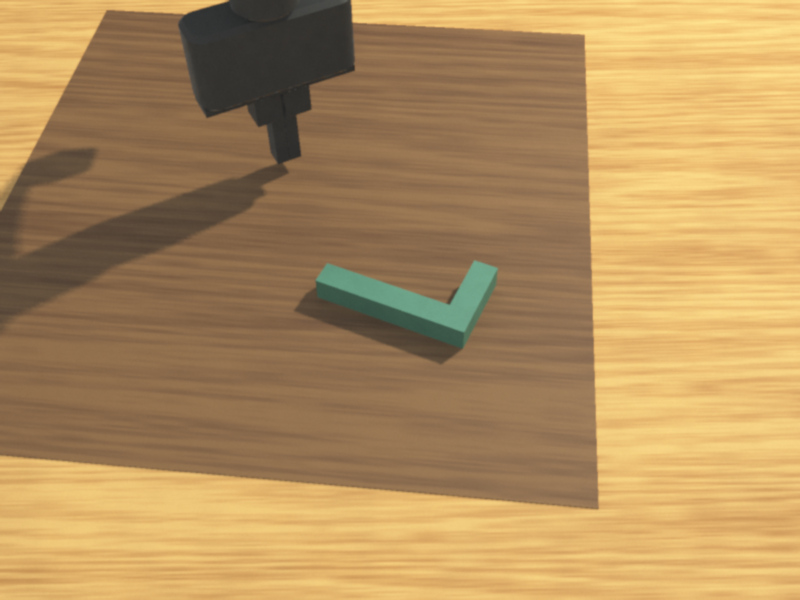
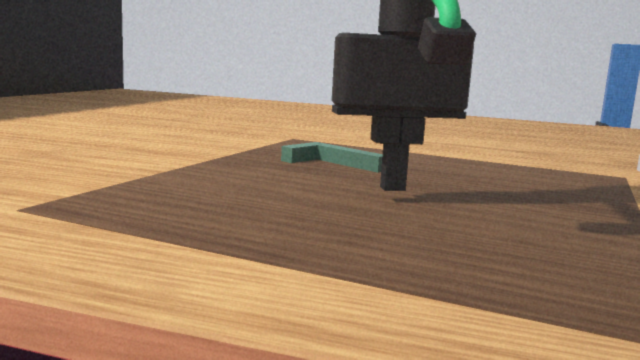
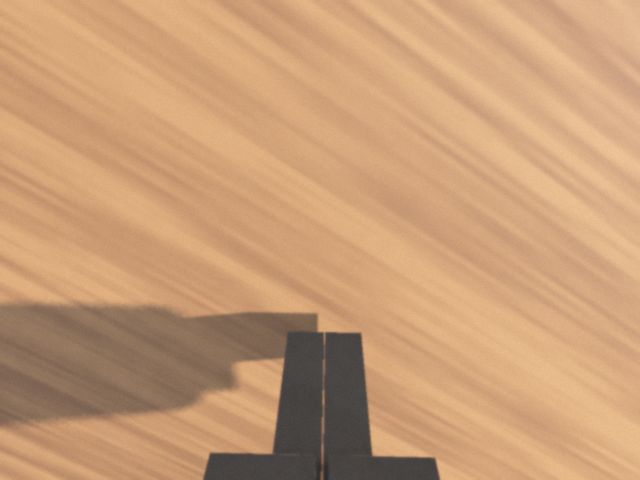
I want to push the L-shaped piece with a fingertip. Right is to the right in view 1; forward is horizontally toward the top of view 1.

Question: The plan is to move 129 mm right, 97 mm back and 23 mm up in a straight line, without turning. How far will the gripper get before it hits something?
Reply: All the way
